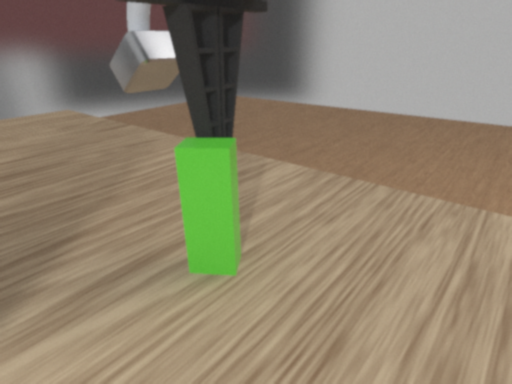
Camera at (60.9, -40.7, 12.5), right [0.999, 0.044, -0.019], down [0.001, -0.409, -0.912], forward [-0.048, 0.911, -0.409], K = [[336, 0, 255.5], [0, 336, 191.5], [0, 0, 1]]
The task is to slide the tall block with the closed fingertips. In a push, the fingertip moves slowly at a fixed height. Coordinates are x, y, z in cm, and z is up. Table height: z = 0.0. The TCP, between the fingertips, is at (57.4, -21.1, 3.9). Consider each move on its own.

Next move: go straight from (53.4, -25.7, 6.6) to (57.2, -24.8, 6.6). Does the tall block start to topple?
Yes

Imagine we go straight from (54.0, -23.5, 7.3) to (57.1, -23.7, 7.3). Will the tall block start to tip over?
Yes
